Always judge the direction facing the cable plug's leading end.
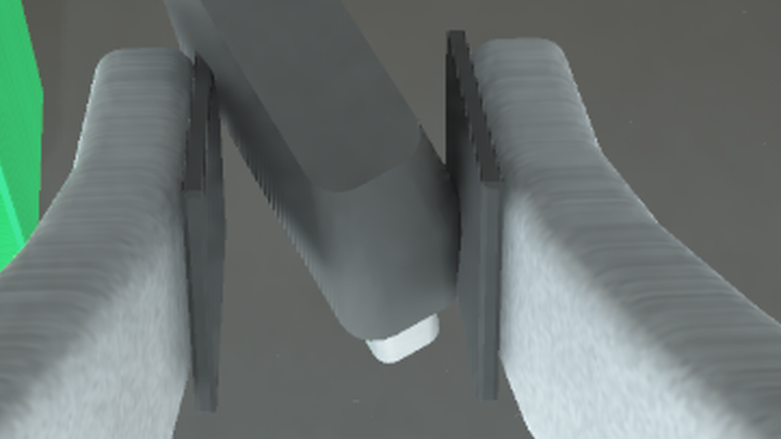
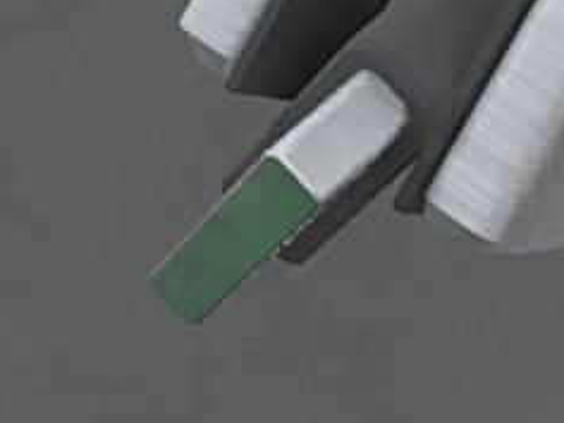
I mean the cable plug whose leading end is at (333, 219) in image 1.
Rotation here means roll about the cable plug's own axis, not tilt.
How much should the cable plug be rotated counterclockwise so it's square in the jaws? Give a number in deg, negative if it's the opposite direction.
26.6

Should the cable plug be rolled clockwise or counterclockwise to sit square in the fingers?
Counterclockwise
